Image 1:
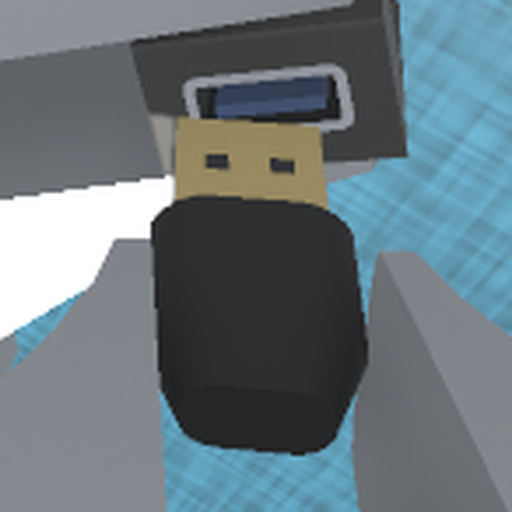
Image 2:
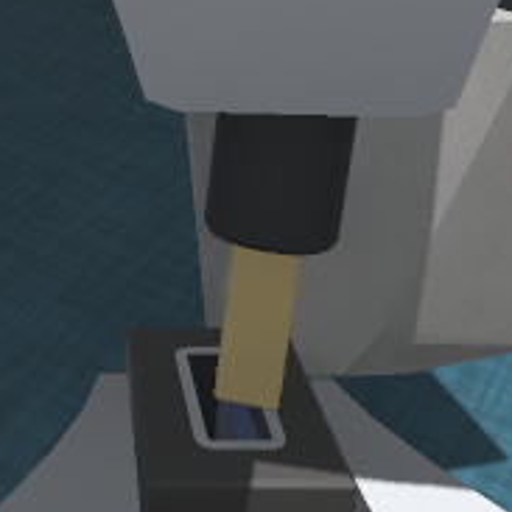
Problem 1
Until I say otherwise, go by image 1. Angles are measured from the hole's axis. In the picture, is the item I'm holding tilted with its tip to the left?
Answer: Yes

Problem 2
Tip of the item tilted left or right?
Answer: Left

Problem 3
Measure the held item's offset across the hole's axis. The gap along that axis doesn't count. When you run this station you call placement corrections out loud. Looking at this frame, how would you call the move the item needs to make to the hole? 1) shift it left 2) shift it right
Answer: 2

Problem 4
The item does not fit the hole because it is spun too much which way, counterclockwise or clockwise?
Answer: clockwise

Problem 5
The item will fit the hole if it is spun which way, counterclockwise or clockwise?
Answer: counterclockwise

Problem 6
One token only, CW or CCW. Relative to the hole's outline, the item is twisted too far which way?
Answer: CW

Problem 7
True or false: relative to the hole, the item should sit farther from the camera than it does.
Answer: False

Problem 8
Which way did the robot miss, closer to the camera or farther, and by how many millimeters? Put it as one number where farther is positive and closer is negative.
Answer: +1.8 mm

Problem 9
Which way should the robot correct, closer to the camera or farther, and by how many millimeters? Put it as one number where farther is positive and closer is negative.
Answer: -1.8 mm

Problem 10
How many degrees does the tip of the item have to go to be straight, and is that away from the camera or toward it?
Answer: 4°, away from the camera

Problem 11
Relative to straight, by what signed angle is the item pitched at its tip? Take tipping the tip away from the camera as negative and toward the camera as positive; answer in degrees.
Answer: +4°
